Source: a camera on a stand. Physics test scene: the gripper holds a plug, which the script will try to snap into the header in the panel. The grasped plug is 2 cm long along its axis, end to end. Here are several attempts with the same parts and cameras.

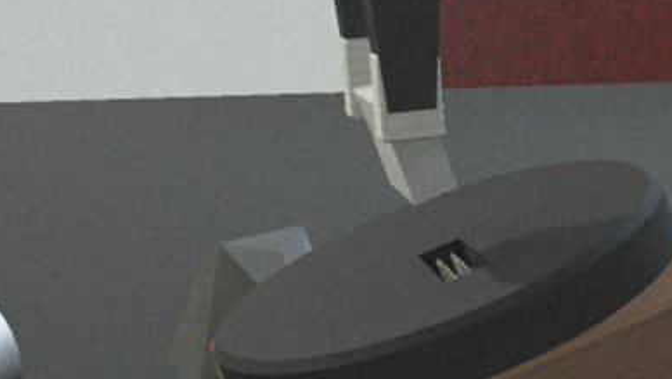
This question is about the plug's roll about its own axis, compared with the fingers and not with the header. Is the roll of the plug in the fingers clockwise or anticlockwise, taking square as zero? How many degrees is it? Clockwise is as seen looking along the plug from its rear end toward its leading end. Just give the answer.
0.0 deg

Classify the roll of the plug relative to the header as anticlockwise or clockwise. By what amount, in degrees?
0.0 deg

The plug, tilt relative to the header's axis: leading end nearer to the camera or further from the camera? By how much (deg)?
0.0 deg
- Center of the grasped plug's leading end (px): [424, 186]
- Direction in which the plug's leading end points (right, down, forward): [0.36, 0.93, 0.10]
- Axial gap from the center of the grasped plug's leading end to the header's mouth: 15 mm

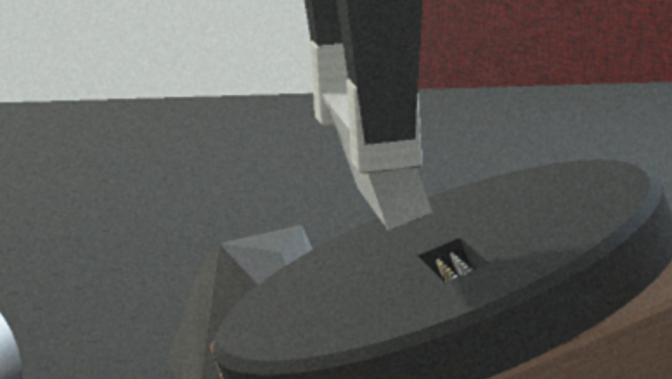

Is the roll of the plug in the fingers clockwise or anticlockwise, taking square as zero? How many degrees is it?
0.0 deg

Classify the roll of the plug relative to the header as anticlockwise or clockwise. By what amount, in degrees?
0.0 deg

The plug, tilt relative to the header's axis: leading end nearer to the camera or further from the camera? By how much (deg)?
Further, 9.3 deg
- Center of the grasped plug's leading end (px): [394, 201]
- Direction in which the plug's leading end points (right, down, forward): [0.33, 0.91, 0.26]
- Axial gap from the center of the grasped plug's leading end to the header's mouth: 16 mm

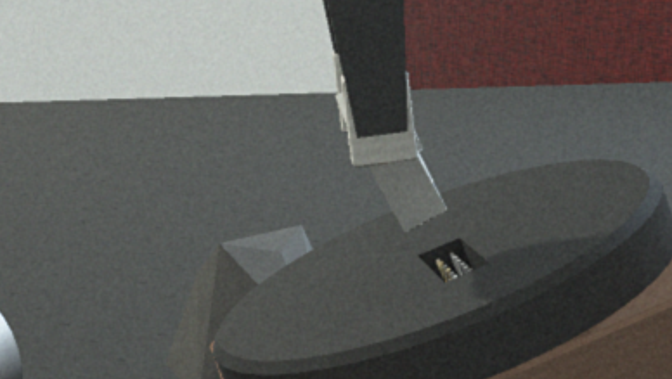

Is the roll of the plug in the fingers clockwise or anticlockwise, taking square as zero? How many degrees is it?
Clockwise, 0.7 deg

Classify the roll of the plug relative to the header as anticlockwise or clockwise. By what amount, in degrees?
Clockwise, 6.5 deg

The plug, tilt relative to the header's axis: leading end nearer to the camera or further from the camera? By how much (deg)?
Further, 11.6 deg
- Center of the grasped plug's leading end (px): [414, 196]
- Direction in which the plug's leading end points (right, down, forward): [0.46, 0.84, 0.30]
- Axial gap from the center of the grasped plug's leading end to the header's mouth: 15 mm

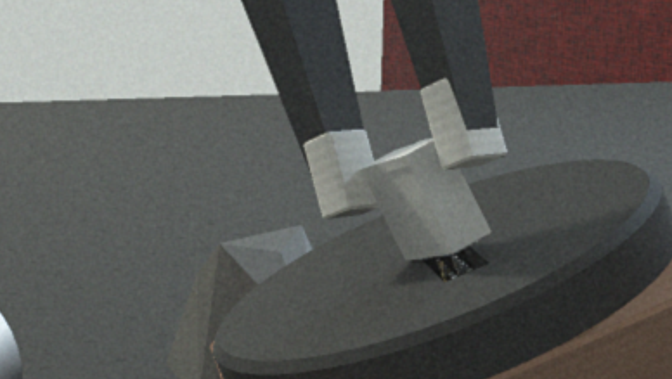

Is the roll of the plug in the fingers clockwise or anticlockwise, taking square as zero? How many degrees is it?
Clockwise, 26.5 deg

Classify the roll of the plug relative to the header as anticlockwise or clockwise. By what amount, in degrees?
Anticlockwise, 15.1 deg

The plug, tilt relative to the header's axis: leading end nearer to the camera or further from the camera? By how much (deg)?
Nearer, 8.3 deg
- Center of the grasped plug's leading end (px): [448, 248]
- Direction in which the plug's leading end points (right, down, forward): [0.45, 0.89, -0.04]
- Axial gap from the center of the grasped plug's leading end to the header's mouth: 2 mm
